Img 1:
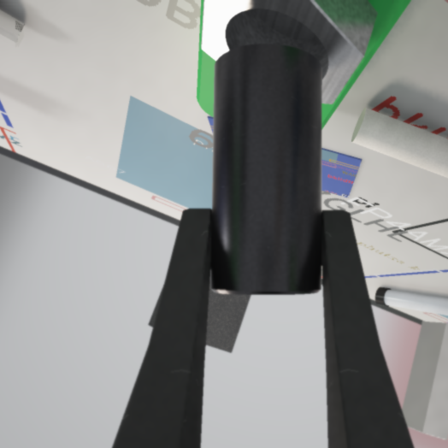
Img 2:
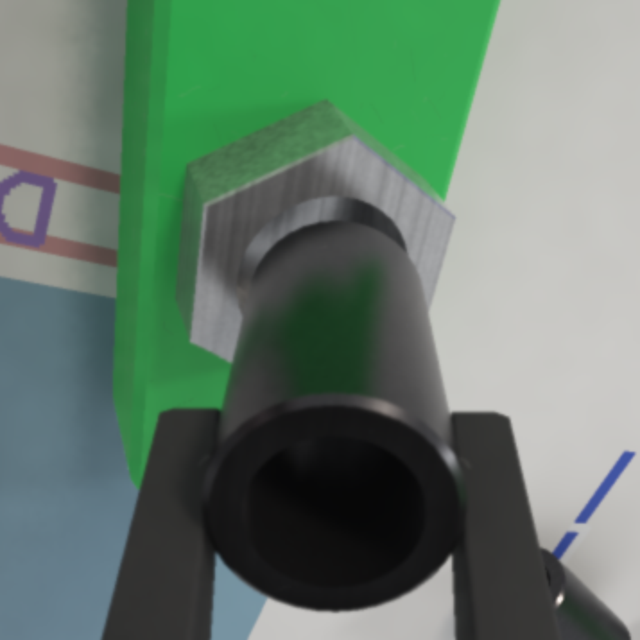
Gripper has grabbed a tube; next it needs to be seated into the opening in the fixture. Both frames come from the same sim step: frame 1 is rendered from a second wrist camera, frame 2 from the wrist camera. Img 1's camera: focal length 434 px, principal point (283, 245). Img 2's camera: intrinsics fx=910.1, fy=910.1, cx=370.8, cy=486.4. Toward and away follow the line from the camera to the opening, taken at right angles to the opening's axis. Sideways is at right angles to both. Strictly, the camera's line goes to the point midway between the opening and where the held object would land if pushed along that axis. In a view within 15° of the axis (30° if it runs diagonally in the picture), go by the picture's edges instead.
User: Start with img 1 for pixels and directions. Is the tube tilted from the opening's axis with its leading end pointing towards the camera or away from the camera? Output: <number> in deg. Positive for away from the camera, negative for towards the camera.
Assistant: -8
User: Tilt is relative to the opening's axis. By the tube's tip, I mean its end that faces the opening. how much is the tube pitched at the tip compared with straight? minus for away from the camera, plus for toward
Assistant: +8°
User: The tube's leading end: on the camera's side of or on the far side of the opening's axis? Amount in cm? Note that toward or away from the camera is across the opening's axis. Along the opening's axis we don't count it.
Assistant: camera's side, 0.10 cm
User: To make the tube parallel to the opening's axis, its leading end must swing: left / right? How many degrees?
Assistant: right, 19°
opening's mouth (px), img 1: (276, 53)
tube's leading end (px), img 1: (268, 71)
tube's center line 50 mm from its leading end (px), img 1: (266, 275)
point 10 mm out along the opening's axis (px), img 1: (263, 86)
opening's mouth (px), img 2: (324, 281)
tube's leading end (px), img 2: (336, 308)
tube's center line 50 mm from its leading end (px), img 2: (335, 494)
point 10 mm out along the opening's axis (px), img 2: (344, 316)
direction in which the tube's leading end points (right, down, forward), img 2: [-0.03, -0.54, 0.84]
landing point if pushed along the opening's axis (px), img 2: (324, 287)
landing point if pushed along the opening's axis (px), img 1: (276, 50)
